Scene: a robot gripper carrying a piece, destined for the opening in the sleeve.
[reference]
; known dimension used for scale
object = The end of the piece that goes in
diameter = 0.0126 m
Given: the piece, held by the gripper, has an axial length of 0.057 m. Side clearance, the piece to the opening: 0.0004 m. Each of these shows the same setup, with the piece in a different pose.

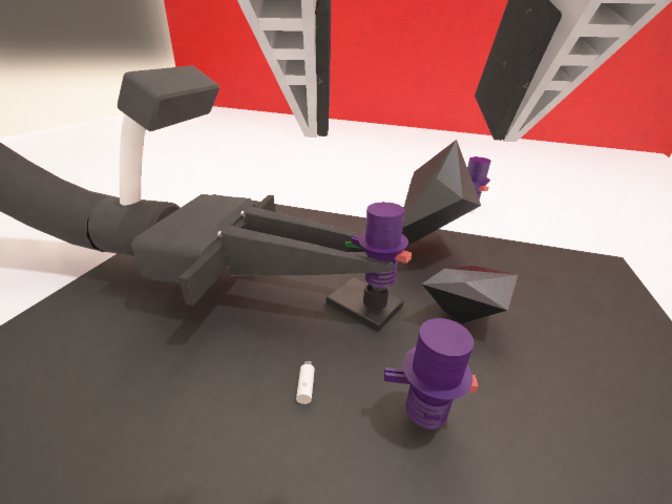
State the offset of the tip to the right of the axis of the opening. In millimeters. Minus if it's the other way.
2.0
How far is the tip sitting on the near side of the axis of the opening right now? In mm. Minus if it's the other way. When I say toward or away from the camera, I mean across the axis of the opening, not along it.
0.1
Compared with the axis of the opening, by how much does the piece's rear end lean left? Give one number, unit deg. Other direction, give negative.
2

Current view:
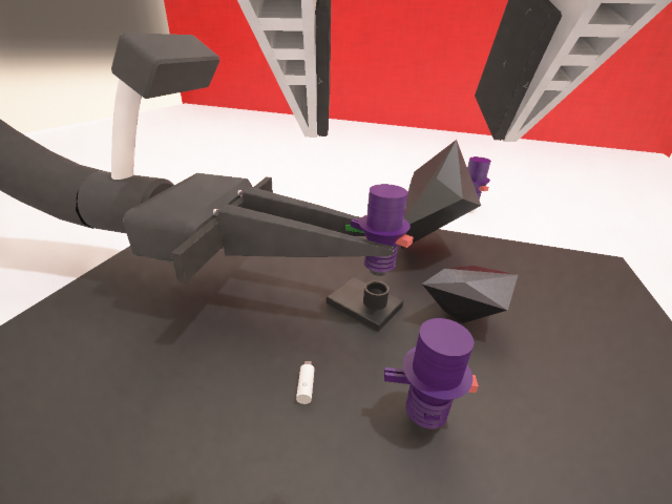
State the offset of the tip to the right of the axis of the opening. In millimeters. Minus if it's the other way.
-0.2
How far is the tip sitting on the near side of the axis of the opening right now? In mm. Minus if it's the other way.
0.1
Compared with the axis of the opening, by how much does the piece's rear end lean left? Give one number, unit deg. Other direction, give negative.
0

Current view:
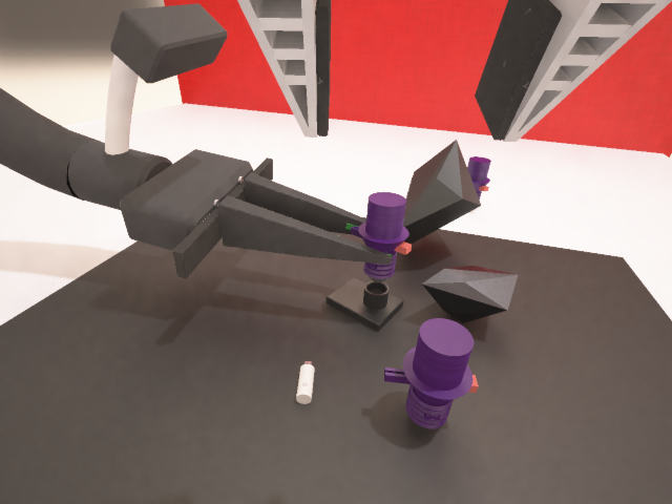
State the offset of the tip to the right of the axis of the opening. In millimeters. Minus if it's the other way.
-0.1
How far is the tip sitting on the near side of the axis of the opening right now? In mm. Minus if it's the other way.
0.0
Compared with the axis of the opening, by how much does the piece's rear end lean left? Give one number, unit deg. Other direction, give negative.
0
